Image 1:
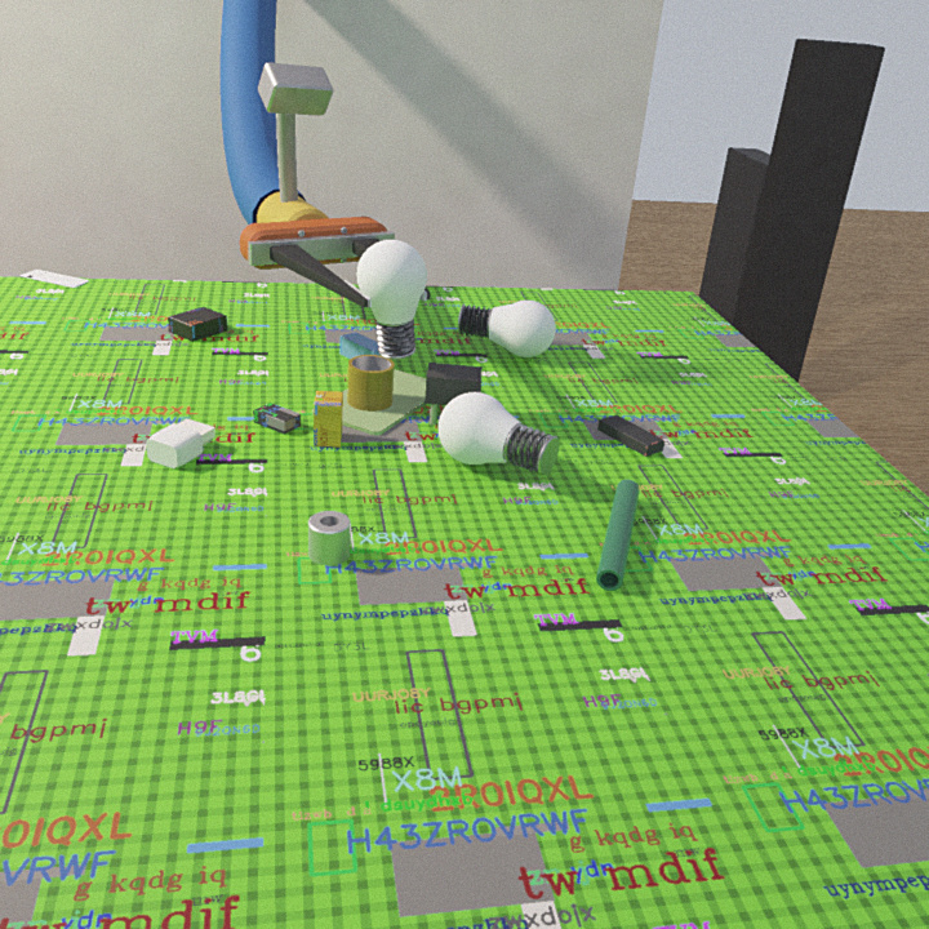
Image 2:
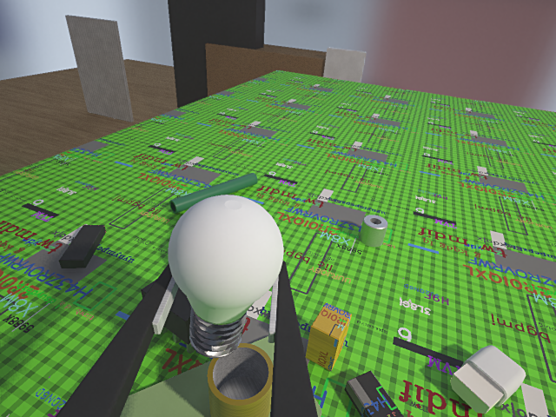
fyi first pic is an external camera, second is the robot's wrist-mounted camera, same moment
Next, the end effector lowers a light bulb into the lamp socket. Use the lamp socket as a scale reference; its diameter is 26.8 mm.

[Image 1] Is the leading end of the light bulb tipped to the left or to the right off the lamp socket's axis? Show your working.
Leading end at [397, 351]
50 mm back along its center line: [392, 282]
If it were straight, that would be at [400, 281]
The difference has a component of 8.1 px to the left
At about 1.52 px/mm, that's 8.1 / 1.52 = 5.3 mm
Its rear end leans asin(5.3 / 50) = 6° that way, so its leading end points to the right
So: right

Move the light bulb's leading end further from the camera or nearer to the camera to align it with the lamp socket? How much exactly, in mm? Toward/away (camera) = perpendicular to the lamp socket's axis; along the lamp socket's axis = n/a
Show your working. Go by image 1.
Image 1: leading end at [397, 351], lamp socket at [371, 363]
Image 2: leading end at [215, 335], lamp socket at [241, 371]
Let g be the gap along the axis, d the offset away from image 1's camera, and s the offset to the right in image 1
s ≈ 17.4 mm
In image 1 it looks 8.8 mm out along the axis: 0.92 g + 0.39 d - 0.01 s = 8.8
In image 2 it looks 16.4 mm out along the axis: 0.53 g - 0.7 d + 0.48 s = 16.4
Solving: g = 11.1 mm, d = -3.1 mm
So: 3.1 mm further

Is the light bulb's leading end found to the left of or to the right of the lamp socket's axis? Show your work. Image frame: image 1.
Leading end at [397, 351], lamp socket at [371, 363]
Gap along the axis ≈ 11.0 mm
Pushed straight in, it lands at [396, 366]
Its miss has a component of 25.3 px to the right
Scale that way ≈ 1.46 px/mm
Offset = 25.3 / 1.46 = 17.3 mm
So: right
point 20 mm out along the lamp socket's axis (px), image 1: [372, 336]
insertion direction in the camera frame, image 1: [-0.08, 0.88, 0.46]
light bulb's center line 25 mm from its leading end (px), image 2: [220, 301]
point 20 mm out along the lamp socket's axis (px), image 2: [241, 345]
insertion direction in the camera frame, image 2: [-0.06, 0.84, 0.53]
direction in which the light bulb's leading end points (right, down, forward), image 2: [-0.18, 0.83, 0.53]
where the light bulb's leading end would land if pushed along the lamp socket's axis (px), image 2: [216, 349]

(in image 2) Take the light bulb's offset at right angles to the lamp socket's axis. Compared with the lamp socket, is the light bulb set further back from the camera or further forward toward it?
Further back
